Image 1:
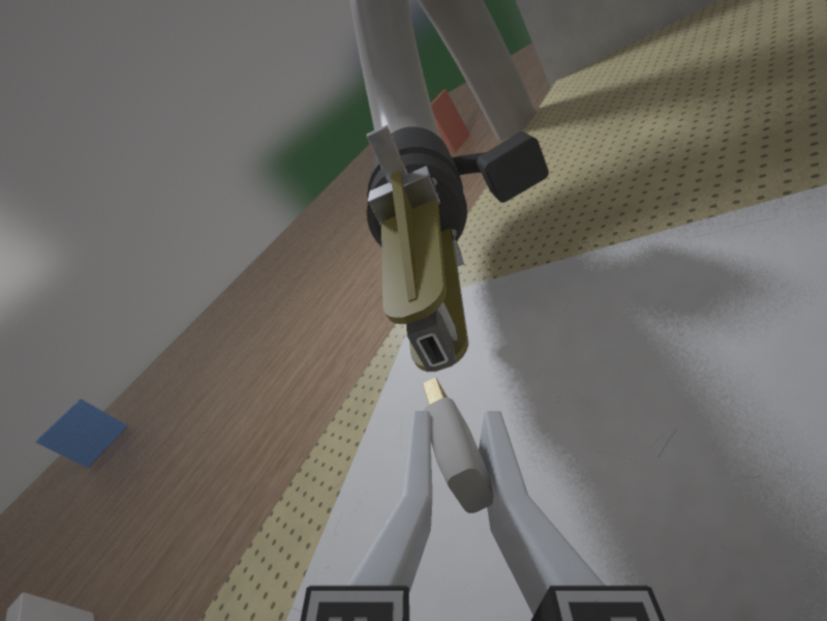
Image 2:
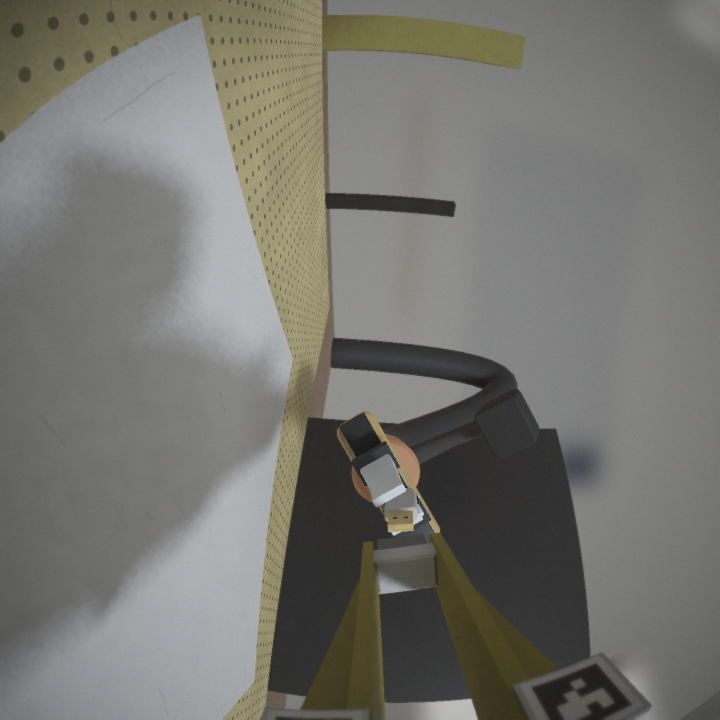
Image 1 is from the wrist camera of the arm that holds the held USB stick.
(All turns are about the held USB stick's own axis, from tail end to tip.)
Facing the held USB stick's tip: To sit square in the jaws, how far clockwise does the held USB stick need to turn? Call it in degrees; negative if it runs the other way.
-26.4
